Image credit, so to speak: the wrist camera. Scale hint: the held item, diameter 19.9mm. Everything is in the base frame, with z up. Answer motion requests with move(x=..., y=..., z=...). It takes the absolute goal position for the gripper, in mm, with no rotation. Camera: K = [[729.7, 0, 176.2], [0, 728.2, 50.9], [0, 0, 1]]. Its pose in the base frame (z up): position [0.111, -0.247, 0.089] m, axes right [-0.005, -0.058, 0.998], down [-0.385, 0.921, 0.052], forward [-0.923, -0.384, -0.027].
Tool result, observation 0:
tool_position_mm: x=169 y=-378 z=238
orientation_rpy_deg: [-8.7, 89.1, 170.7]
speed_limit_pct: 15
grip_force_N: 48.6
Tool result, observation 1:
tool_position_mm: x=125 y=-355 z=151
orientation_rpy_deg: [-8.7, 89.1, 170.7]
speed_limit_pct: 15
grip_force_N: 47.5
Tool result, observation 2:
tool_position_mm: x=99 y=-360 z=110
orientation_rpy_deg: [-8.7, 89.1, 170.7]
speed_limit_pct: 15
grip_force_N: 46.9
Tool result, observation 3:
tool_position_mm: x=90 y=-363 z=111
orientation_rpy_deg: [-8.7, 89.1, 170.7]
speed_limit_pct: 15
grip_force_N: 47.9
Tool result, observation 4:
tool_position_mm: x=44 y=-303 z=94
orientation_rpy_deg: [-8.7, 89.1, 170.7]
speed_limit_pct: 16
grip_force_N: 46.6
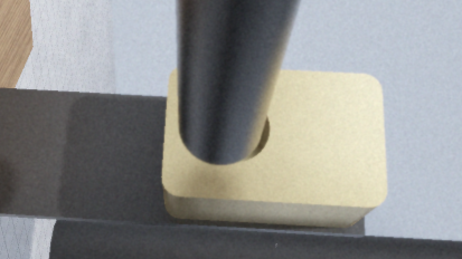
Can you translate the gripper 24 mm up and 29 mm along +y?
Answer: move(x=44, y=-274, z=118)
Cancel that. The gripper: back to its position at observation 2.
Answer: move(x=99, y=-360, z=110)
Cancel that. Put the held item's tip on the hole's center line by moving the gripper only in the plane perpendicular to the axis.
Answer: move(x=44, y=-314, z=100)
